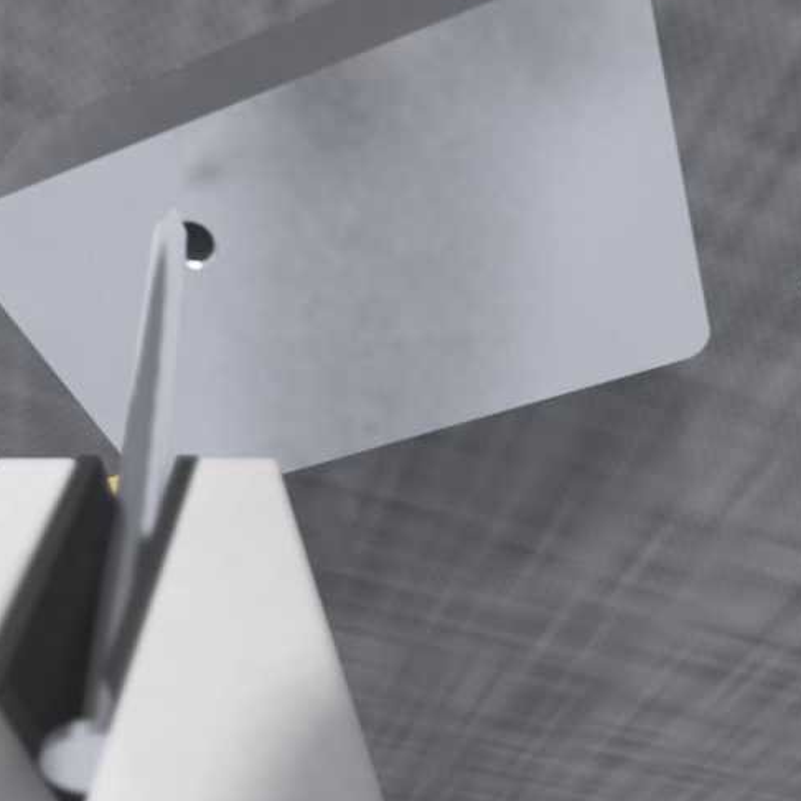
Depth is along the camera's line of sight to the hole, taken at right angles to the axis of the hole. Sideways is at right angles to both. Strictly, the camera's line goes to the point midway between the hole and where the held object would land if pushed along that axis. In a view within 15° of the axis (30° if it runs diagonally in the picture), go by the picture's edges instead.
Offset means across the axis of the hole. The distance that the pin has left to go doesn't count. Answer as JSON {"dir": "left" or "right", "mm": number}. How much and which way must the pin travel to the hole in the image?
{"dir": "right", "mm": 3.2}
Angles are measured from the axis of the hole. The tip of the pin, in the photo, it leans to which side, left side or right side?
left
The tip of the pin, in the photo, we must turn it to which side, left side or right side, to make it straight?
right
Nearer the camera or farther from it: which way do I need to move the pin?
Farther from it.
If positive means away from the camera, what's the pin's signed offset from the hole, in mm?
-4.9 mm
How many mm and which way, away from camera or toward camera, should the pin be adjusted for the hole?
4.9 mm away from the camera.
